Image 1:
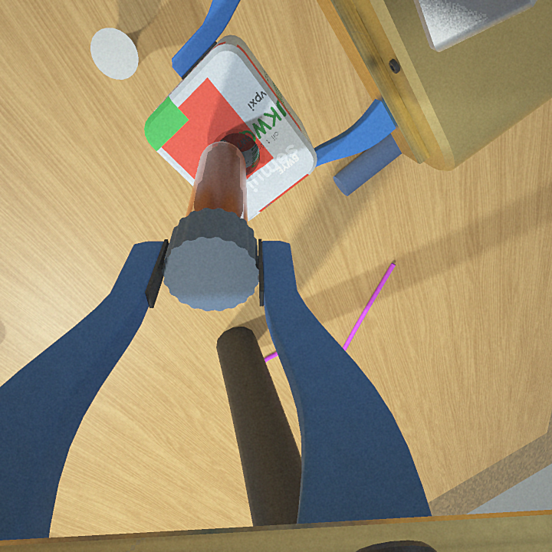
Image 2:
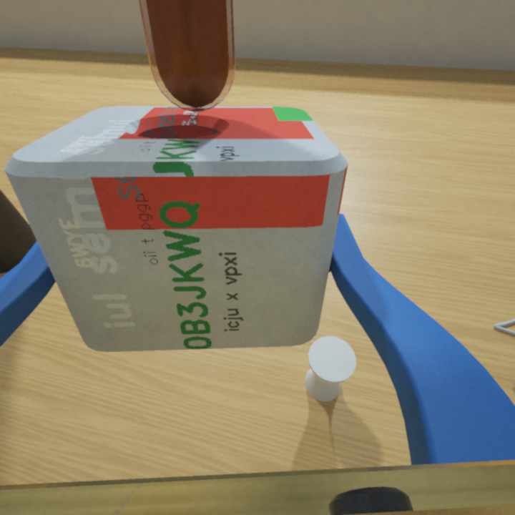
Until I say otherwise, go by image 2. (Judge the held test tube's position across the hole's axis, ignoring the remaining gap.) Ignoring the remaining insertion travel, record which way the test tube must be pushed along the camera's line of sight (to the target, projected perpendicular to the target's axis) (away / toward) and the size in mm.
Toward, 3.0 mm
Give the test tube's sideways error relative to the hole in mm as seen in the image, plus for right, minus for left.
+4.3 mm
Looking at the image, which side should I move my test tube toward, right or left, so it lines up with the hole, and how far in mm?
Left, 4.3 mm
